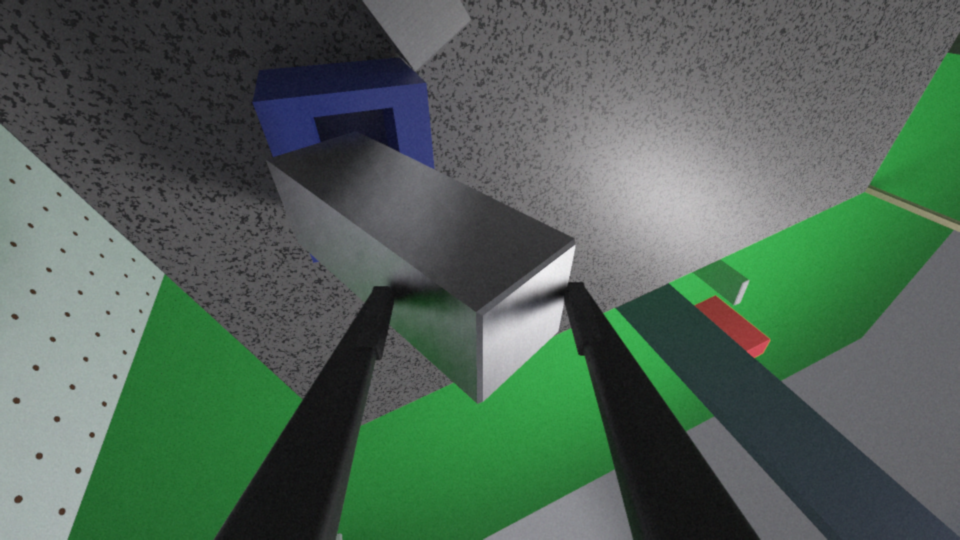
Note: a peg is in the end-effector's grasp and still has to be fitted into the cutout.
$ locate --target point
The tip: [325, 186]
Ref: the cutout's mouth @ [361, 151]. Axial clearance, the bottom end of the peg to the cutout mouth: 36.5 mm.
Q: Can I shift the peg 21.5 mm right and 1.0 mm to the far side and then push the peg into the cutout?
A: Not yet. Swing the peg's tail end 24 degrees left, pivoting on its tip. Then make that move, and push it straight in.
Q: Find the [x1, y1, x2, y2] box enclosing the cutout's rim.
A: [310, 107, 403, 192]
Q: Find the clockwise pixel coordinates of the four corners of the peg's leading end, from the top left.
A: [268, 160], [352, 133], [369, 207], [298, 238]
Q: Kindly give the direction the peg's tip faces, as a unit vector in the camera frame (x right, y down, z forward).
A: [-0.72, -0.46, 0.52]
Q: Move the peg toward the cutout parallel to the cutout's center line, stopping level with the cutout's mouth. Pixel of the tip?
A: [320, 156]
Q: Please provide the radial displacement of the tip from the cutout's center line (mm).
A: 21.5 mm
